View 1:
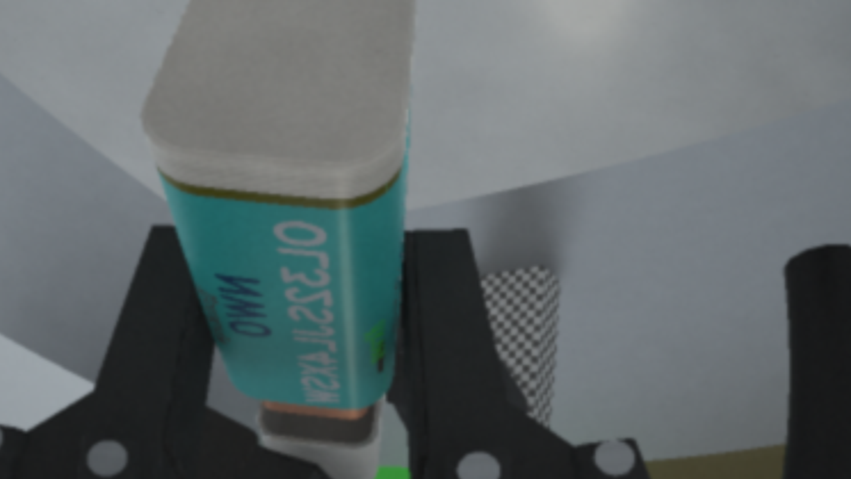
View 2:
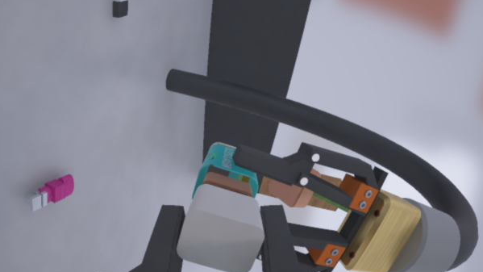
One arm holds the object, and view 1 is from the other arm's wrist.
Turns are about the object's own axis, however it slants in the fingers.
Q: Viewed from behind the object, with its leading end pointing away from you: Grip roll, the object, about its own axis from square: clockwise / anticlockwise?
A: clockwise
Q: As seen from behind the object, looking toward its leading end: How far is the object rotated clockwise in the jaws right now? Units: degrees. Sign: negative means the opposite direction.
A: 18.5
